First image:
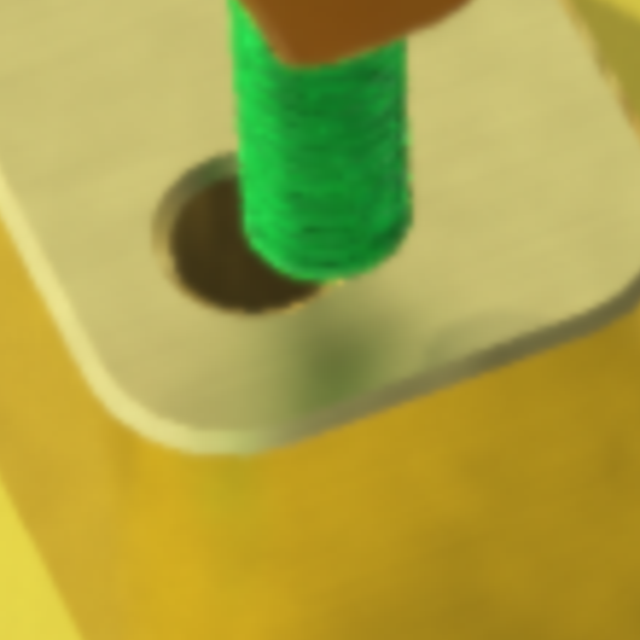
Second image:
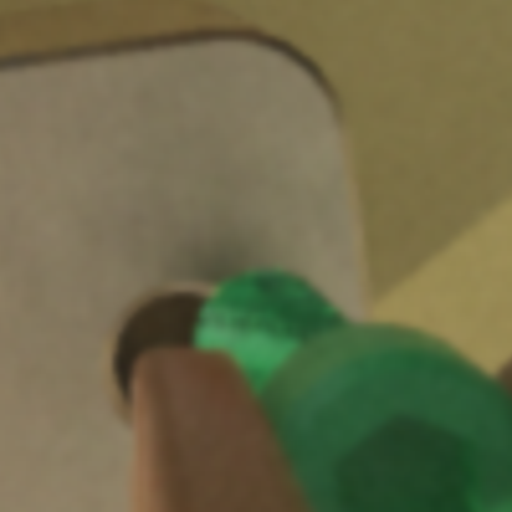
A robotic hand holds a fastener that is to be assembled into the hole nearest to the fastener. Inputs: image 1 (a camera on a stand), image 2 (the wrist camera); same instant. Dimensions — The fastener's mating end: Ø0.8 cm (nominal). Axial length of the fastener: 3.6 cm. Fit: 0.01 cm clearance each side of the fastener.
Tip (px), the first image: (328,216)
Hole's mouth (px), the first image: (256,231)
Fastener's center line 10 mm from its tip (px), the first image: (320,83)
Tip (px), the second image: (264,335)
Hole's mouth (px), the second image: (185,364)
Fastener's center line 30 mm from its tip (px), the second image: (381,461)
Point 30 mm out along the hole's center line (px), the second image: (270,492)
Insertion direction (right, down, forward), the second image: [0.00, -0.05, 1.00]
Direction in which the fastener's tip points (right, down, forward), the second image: [-0.02, -0.04, 1.00]
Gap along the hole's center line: 5.0 mm
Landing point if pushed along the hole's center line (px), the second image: (250,319)
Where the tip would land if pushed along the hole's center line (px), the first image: (332,281)
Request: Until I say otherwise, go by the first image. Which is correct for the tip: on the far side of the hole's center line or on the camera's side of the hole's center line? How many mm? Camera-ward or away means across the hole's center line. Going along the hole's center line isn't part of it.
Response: Camera's side, 3.1 mm
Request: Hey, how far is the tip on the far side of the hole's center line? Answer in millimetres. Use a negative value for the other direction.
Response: -3.1
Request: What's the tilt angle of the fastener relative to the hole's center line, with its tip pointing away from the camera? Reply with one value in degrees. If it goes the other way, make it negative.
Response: 1
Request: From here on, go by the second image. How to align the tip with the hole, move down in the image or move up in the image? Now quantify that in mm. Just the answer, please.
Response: Down, 2.7 mm
